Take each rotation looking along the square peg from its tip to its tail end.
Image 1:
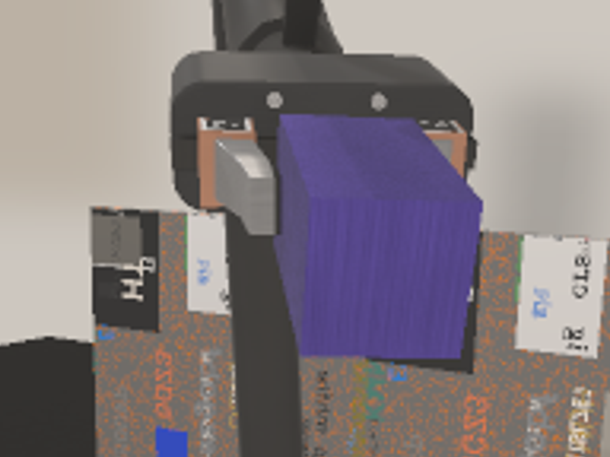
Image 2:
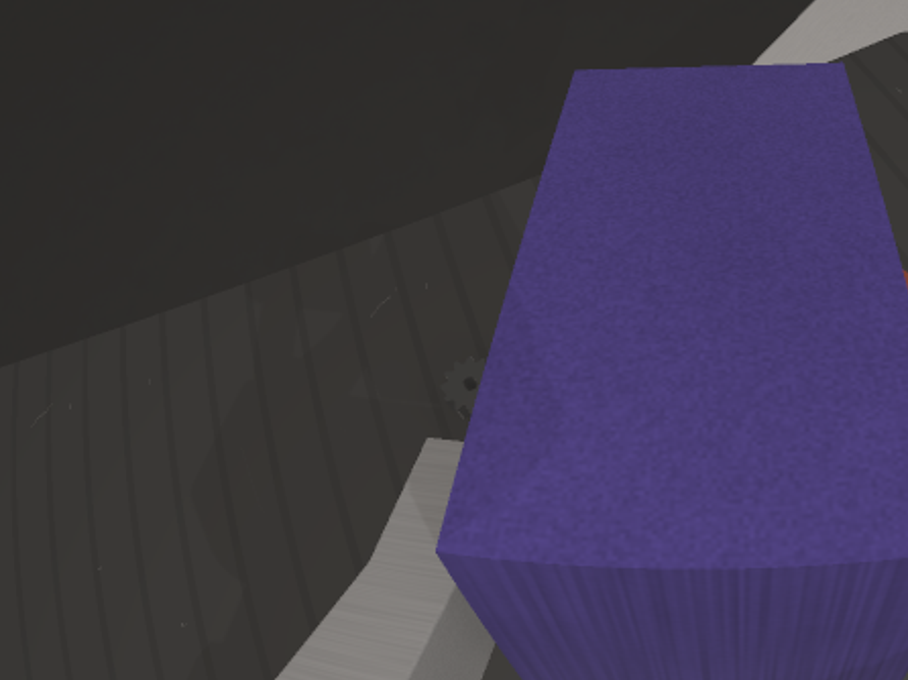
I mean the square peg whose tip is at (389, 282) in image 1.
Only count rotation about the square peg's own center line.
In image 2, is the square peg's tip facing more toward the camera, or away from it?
Away
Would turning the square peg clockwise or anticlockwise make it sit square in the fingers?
Anticlockwise
